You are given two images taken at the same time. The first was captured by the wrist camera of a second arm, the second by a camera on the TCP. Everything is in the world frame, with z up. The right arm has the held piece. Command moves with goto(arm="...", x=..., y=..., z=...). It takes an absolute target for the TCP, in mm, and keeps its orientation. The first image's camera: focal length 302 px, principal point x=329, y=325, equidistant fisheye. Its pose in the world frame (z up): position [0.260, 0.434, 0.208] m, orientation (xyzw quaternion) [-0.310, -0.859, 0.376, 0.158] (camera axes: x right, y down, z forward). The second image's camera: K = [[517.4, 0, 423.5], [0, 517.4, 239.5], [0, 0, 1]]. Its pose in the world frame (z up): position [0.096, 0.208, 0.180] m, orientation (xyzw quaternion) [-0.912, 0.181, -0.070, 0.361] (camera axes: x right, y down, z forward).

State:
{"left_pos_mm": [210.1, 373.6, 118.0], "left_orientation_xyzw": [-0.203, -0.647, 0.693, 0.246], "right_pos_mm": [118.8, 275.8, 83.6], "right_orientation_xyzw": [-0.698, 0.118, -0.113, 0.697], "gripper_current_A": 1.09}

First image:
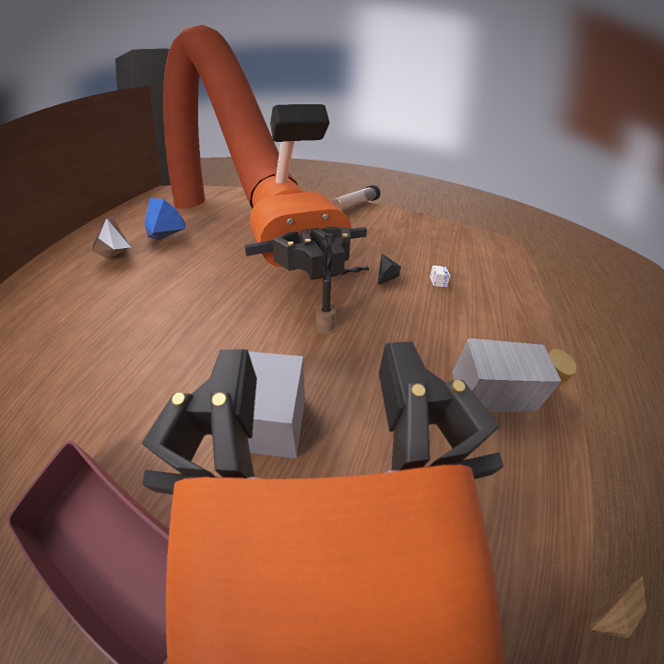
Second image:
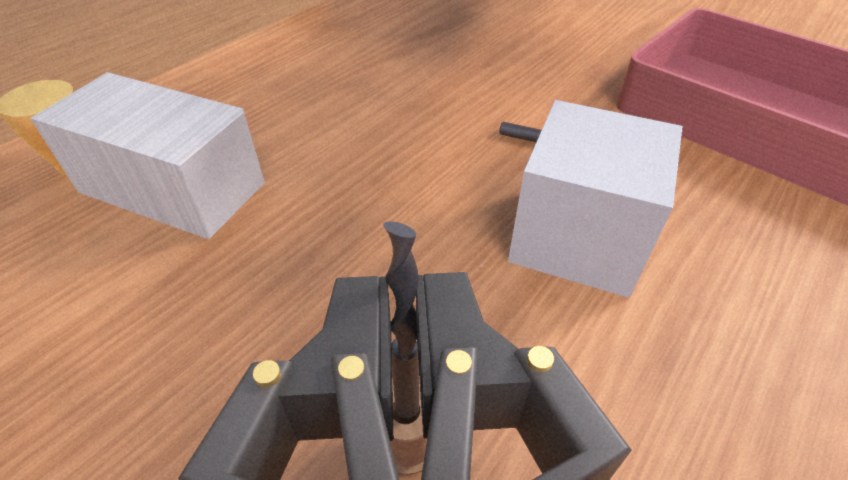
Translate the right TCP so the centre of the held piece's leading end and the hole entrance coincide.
goto(arm="right", x=118.2, y=275.3, z=83.4)
